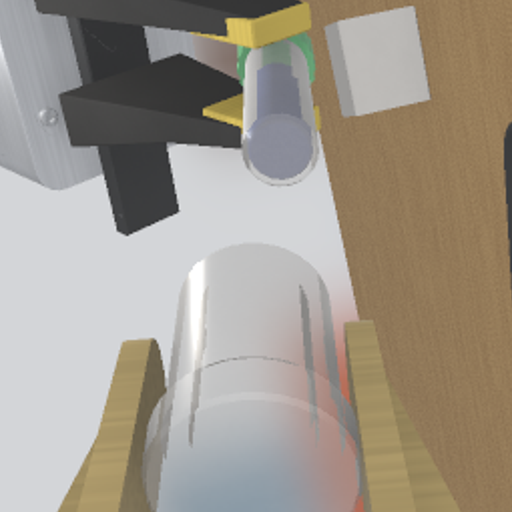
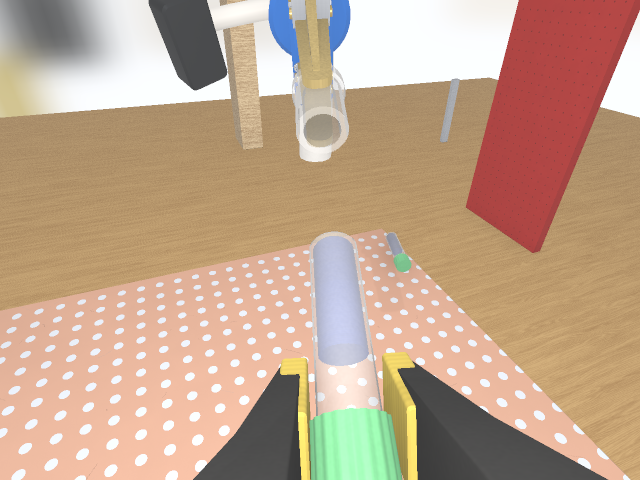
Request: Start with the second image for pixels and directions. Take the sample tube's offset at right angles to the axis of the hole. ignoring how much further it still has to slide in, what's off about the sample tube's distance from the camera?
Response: it's too far
